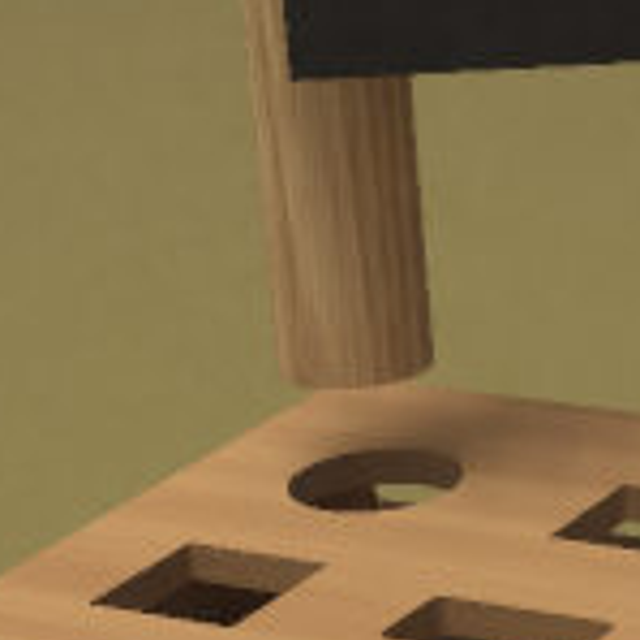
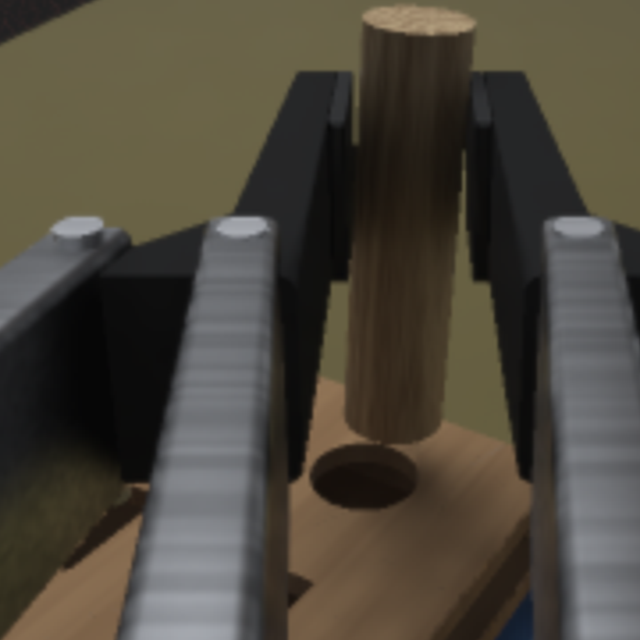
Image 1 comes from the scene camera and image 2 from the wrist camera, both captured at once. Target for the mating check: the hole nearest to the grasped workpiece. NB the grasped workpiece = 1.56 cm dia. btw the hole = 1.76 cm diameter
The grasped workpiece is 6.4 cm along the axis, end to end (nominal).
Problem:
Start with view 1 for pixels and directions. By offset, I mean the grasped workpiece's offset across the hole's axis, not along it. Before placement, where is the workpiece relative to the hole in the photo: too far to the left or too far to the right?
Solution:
It's too far to the left.
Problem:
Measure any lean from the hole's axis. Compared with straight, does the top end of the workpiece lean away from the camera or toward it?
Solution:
away
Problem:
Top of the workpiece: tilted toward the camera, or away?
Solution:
Away
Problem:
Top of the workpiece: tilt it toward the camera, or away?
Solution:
Toward
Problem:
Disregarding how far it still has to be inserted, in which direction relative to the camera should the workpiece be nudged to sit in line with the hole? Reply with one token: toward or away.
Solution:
toward
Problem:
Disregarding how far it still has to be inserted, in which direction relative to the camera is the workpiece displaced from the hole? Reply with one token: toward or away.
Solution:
away
